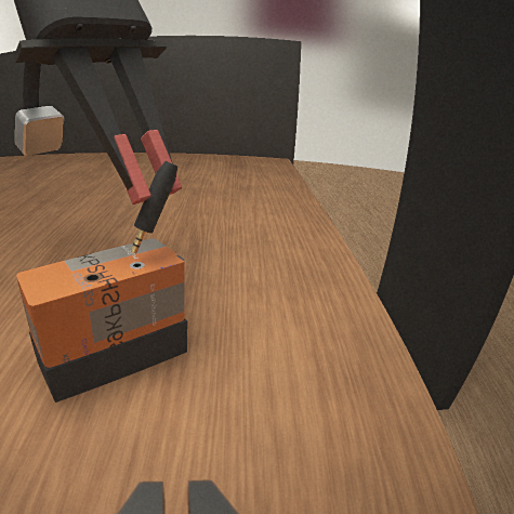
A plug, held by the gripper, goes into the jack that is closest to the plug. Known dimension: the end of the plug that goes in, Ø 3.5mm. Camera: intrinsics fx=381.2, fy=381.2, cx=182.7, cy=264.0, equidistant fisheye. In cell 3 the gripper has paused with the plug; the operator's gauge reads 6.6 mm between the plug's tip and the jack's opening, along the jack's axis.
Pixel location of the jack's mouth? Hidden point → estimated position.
(137, 265)
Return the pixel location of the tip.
(133, 252)
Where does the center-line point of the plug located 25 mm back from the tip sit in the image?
(151, 209)
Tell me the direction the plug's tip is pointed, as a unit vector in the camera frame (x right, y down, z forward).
[-0.40, 0.88, 0.26]
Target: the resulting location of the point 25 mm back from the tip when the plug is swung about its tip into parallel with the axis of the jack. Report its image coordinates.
(130, 207)
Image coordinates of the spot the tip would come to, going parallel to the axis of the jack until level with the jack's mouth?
(133, 264)
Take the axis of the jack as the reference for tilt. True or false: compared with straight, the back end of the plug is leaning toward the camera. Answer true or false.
false
